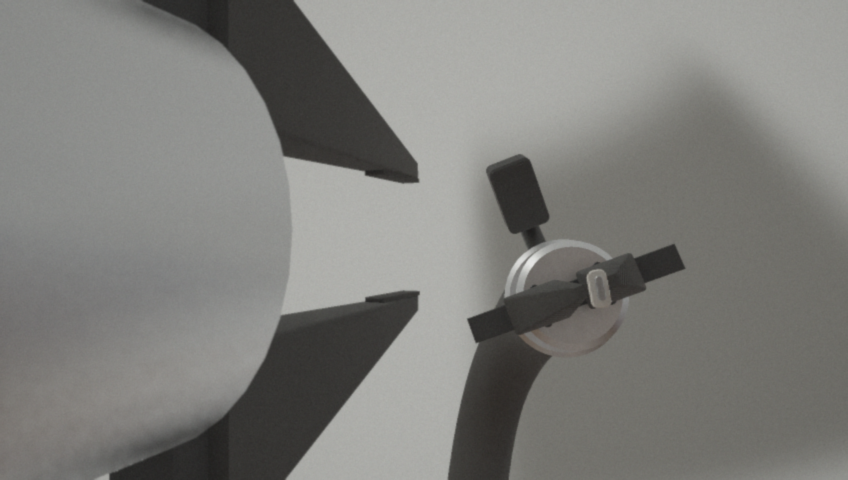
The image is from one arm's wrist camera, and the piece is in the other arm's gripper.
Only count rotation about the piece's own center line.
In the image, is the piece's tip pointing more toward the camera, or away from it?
Toward
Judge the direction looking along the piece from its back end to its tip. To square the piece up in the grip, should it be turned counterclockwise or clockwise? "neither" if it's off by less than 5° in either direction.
Clockwise
